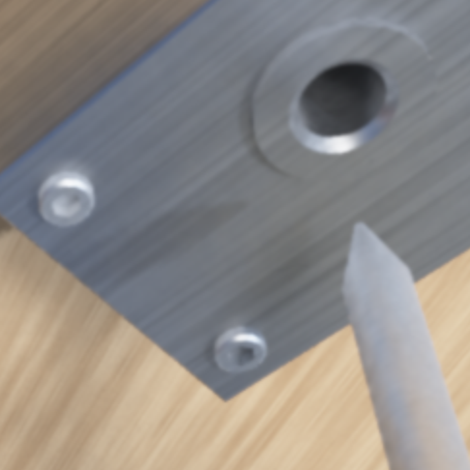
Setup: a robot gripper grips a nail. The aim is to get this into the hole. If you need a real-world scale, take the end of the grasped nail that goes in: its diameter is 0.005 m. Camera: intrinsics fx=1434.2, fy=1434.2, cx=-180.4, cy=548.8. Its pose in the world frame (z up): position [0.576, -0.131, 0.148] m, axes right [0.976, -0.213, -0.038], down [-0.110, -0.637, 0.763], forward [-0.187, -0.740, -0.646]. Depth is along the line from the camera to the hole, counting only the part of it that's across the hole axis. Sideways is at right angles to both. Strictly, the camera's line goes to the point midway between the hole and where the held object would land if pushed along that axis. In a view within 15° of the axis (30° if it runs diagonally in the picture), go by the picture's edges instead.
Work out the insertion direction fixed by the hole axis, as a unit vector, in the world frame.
[0.00, 0.00, -1.00]

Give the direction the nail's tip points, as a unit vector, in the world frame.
[0.03, -0.03, -1.00]

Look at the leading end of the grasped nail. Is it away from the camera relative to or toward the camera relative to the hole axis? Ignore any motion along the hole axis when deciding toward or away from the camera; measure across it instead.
Away

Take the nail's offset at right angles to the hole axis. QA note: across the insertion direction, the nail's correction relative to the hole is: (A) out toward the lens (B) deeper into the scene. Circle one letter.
A

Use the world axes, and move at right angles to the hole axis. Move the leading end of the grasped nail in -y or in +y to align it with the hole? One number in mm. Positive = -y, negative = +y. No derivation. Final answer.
-6.0

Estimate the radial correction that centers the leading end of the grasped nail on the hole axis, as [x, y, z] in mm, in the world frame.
[-0.1, 6.0, 0.0]

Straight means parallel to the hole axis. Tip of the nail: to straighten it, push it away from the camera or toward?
Toward

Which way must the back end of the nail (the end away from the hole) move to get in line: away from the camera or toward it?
Away from the camera

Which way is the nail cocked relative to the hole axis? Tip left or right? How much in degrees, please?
Right, 1°
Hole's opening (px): (343, 106)
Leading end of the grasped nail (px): (359, 226)
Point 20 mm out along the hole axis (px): (399, 265)
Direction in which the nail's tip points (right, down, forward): [0.08, -0.74, 0.66]
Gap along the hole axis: 7.8 mm
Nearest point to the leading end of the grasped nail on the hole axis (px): (363, 164)
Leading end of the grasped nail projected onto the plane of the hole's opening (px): (340, 168)
